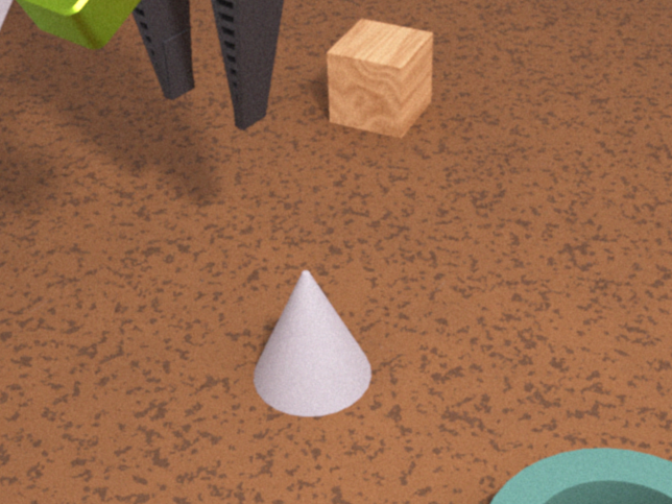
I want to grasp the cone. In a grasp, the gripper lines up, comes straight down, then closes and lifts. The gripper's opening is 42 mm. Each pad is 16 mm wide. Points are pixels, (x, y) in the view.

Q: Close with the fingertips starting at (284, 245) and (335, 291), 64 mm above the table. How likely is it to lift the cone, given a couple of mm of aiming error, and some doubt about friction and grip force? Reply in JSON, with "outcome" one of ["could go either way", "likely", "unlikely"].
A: {"outcome": "could go either way"}
